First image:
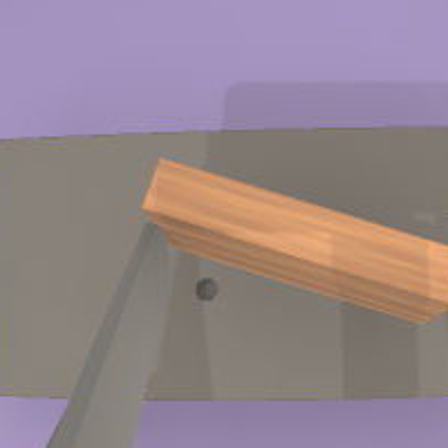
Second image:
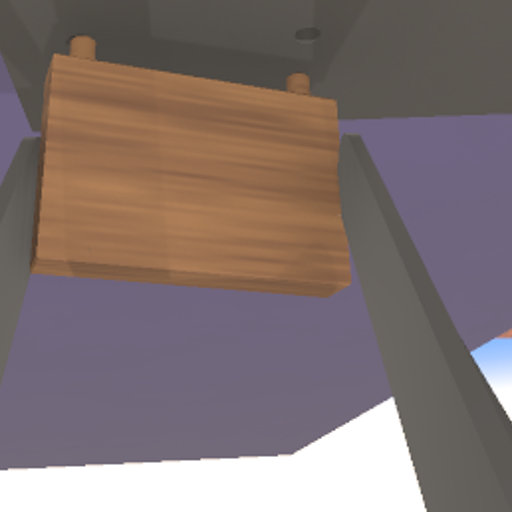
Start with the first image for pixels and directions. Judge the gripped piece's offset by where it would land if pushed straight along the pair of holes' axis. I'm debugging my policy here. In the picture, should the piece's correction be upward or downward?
Downward

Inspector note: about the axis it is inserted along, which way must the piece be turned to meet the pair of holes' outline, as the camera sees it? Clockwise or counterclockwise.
counterclockwise

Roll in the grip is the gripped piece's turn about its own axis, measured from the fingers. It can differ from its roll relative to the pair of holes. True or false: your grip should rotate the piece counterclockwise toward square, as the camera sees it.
True

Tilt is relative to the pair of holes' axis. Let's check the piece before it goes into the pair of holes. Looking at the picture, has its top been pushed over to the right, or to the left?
Right
